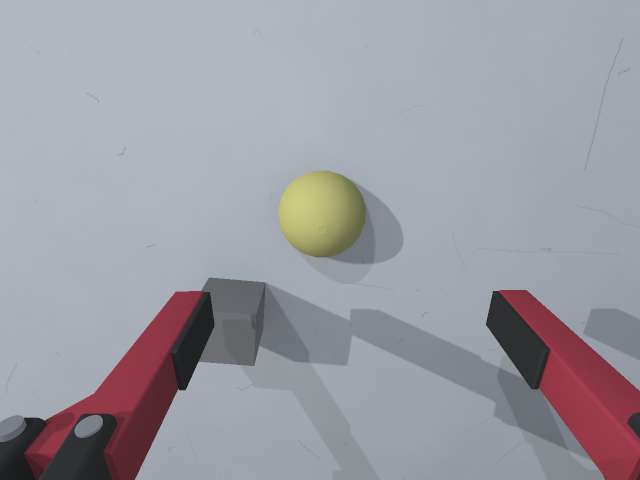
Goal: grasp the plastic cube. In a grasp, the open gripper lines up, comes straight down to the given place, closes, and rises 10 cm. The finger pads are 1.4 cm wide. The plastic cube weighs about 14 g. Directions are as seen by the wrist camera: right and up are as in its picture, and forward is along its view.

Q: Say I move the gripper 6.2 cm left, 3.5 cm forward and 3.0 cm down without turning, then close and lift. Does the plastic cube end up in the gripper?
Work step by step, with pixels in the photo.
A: Open fingertips: (96, 361) and (309, 360)
Their height above the table: 1.8 cm
Way in: clear.
The fingers overlap it by 0.8 cm from their tips.
They only catch its edge, so the first finger pushes it aside.
Answer: No.

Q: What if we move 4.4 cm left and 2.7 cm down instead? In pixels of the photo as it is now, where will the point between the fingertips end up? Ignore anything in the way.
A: (220, 387)

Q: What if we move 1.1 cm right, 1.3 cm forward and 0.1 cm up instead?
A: (377, 299)

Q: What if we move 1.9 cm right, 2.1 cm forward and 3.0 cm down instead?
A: (393, 374)
